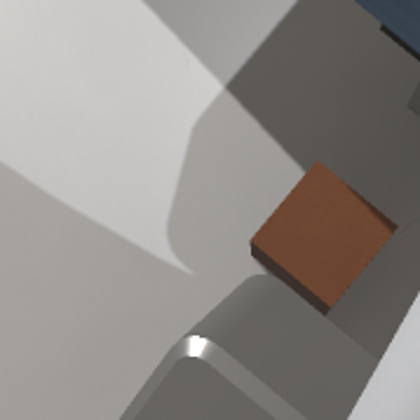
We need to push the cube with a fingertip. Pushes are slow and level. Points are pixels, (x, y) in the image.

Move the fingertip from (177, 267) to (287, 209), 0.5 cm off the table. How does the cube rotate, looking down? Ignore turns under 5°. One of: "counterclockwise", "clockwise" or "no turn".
clockwise
